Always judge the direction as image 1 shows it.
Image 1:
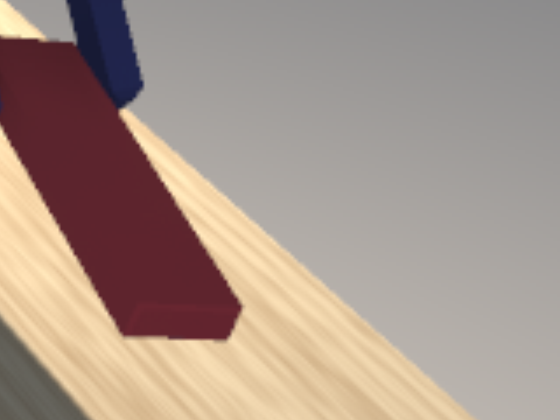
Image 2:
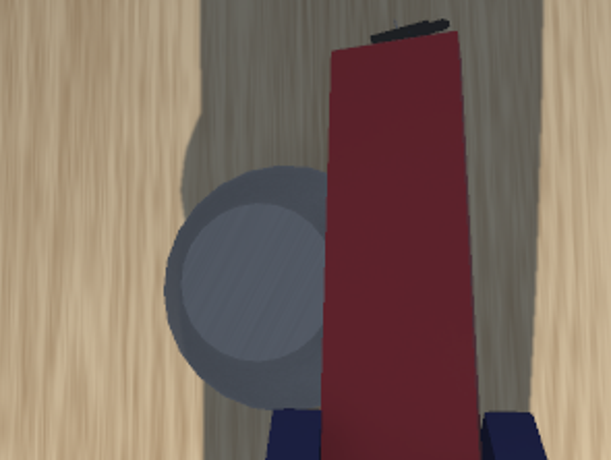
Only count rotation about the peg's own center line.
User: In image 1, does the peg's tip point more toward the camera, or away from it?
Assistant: toward
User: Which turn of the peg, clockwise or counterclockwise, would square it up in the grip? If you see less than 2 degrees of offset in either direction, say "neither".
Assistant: counterclockwise
